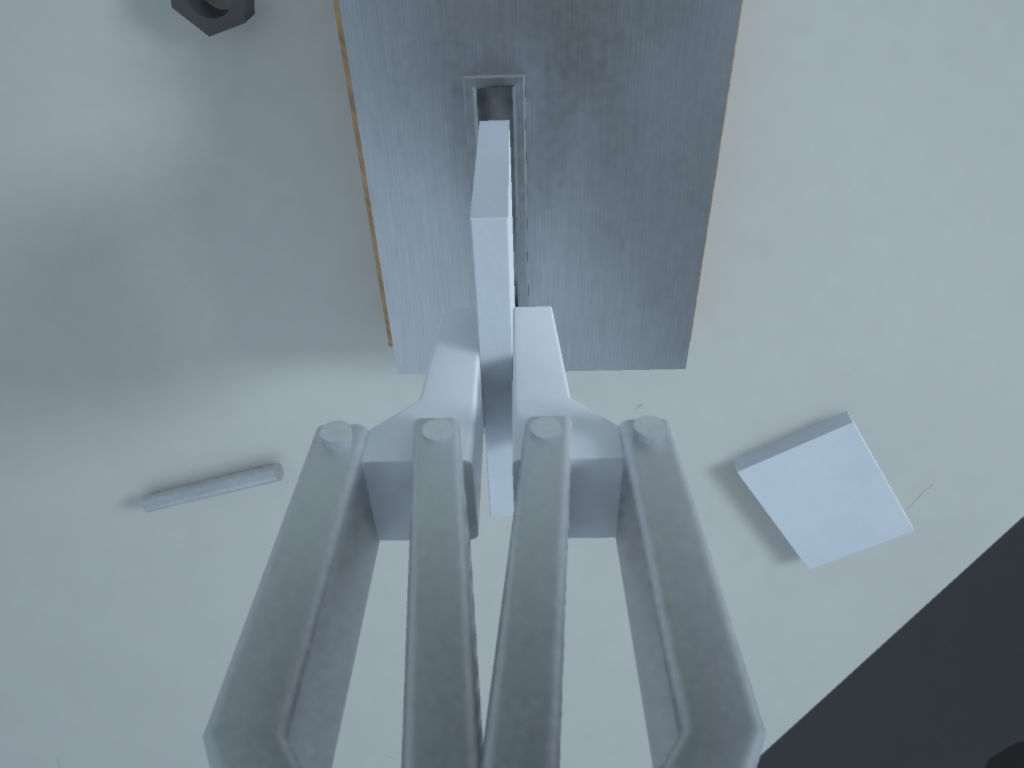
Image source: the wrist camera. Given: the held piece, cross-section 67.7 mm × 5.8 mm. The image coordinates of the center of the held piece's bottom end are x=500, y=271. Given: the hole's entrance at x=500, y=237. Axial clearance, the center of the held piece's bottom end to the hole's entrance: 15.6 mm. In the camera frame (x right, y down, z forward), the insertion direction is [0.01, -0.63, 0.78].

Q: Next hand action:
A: It's lined up and straight, so push it straight in.
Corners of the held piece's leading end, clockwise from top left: x=479, y=120, x=509, y=119, x=517, y=388, x=494, y=389
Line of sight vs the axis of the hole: 28°
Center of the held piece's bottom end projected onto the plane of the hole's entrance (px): x=501, y=238
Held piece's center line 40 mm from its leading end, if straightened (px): x=497, y=385
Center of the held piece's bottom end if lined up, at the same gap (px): x=499, y=271
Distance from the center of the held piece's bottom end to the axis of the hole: 0 mm
